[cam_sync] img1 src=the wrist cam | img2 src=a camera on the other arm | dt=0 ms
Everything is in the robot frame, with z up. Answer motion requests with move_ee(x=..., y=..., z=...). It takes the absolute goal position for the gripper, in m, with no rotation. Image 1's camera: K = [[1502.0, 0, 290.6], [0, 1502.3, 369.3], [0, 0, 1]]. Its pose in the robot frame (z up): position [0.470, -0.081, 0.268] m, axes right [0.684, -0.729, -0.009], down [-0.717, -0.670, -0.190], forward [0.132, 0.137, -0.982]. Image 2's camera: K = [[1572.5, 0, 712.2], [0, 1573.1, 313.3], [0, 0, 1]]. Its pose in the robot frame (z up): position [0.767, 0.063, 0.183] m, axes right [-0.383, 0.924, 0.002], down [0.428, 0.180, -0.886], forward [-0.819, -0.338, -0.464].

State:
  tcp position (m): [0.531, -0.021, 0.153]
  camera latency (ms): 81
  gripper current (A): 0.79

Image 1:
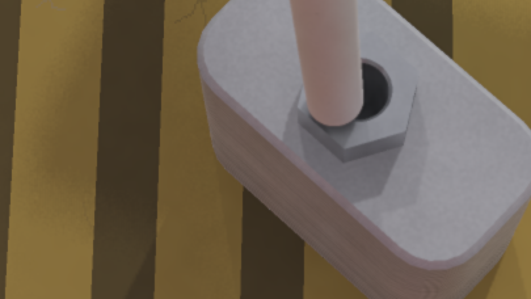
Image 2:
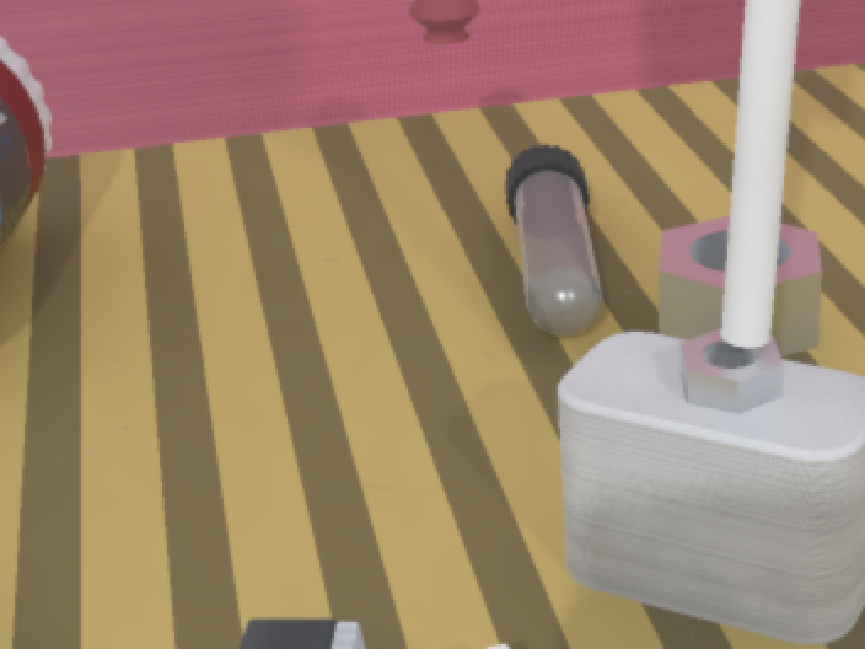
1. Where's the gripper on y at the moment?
-0.021 m
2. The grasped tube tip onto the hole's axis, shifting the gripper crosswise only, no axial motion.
move_ee(x=0.535, y=-0.022, z=0.153)
